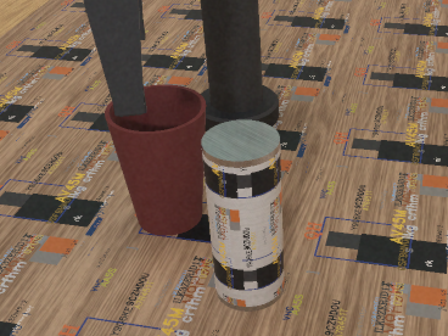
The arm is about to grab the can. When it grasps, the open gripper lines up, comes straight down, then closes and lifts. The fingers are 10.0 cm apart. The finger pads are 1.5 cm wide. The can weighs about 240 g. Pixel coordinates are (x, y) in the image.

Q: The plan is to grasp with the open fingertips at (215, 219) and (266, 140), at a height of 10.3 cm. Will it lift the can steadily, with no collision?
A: Yes.
